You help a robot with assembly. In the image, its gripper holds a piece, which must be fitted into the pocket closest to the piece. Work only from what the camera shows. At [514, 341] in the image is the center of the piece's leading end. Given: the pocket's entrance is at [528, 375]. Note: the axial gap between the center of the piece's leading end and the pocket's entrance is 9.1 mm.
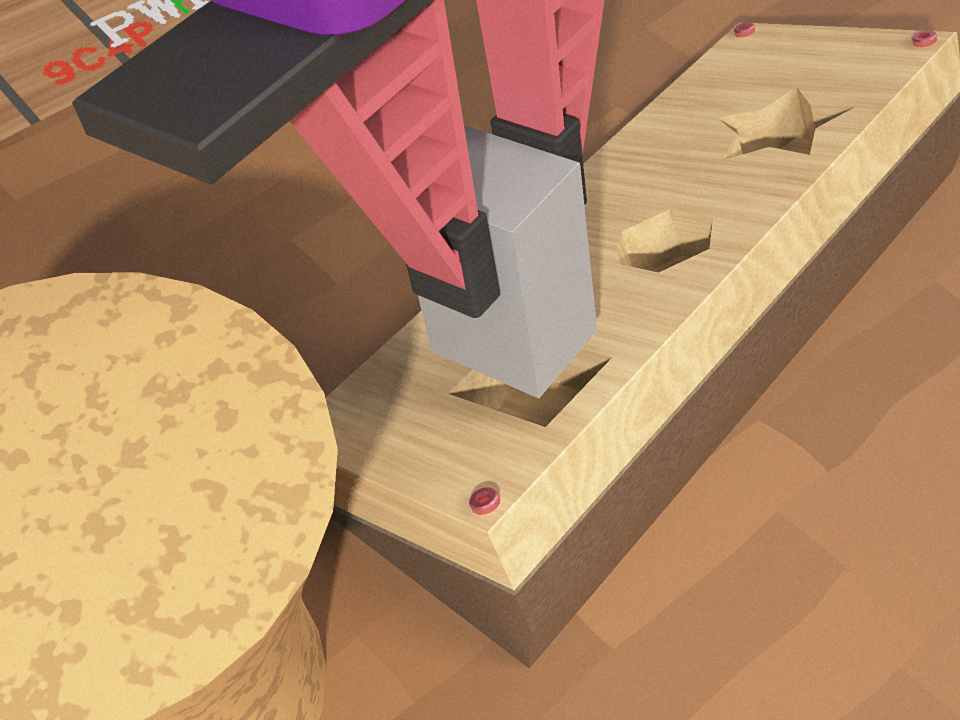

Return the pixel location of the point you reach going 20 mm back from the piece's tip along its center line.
[501, 267]

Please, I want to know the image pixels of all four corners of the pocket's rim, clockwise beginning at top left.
[447, 393], [513, 329], [612, 357], [545, 427]

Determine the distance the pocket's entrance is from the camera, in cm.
25.9 cm

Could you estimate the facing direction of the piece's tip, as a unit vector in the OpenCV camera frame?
[0.14, 0.68, 0.72]

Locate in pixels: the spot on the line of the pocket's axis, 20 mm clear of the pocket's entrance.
[498, 298]

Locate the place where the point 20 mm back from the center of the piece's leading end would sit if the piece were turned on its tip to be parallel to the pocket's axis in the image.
[482, 261]

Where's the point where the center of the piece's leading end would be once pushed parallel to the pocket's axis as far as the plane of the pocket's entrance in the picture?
[527, 375]

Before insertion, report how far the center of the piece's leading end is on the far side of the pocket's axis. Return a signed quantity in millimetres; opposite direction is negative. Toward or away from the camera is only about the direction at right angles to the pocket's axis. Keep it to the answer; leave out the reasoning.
0

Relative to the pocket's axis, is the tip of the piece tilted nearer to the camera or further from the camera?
Further

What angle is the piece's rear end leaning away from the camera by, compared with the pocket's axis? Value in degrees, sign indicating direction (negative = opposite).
-11.2

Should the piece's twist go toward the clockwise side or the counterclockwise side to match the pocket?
clockwise

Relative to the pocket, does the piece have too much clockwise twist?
No.
